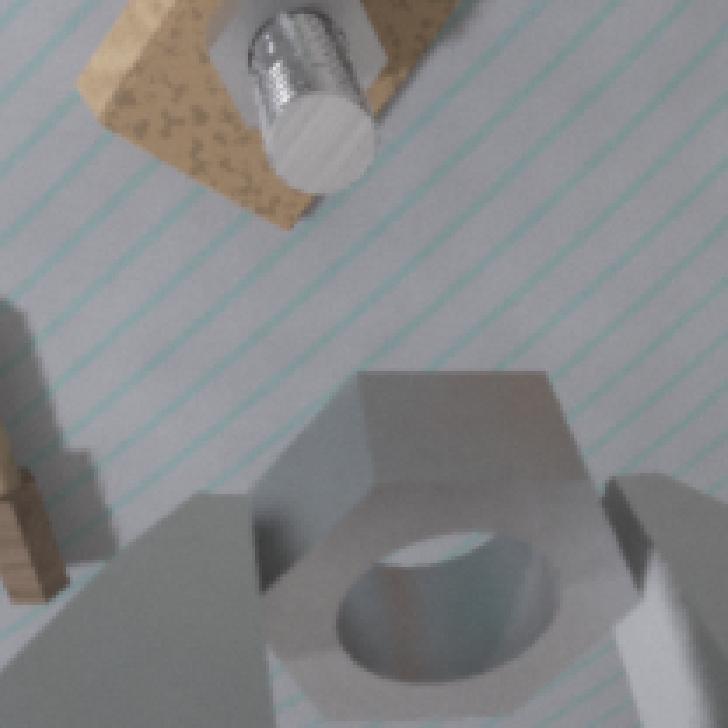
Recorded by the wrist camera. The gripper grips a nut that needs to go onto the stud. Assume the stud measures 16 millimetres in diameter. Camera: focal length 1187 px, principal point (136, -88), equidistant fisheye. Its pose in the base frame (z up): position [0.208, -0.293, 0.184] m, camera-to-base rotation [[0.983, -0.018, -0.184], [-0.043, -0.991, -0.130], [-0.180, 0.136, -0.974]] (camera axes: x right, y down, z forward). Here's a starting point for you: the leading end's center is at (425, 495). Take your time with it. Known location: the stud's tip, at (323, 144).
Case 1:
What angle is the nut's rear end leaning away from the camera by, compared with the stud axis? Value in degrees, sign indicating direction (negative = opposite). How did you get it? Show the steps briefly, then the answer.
Leading end at (425, 495)
10 mm back along its center line: (443, 580)
If it were straight, that would be at (447, 580)
The difference has a component of 1.6 px toward the camera
At about 8.64 px/mm, that's 1.6 / 8.64 = 0.2 mm
Its rear end leans asin(0.2 / 10) = 1° that way, so its leading end points away from the camera
Answer: -1

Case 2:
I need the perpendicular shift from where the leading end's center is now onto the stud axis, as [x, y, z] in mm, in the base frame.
[-0.1, -1.7, -0.2]

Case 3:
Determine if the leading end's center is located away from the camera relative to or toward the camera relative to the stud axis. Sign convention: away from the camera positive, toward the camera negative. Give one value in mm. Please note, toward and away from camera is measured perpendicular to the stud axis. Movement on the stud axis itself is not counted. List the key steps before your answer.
Leading end at (425, 495), stud at (323, 144)
Gap along the axis ≈ 73.0 mm
Pushed straight on, it lands at (324, 133)
Its miss has a component of 10.7 px toward the camera
Scale that way ≈ 6.65 px/mm
Offset = 10.7 / 6.65 = 1.6 mm
Answer: -1.6

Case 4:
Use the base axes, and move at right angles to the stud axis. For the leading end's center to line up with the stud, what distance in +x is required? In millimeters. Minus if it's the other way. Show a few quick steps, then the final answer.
Move right ≈ -0.6 mm, along [0.96, 0.26, -0.11]
Move away from the camera ≈ 1.6 mm, along [0.24, -0.96, -0.14]
x: -0.6 × 0.96 + 1.6 × 0.24 = -0.2 mm
Answer: -0.2

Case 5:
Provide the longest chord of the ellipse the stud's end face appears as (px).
107 px

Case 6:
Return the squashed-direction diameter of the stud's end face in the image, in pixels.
95 px

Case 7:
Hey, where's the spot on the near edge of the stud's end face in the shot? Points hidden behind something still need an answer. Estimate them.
(310, 97)

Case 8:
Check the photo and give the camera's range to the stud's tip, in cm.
16.2 cm
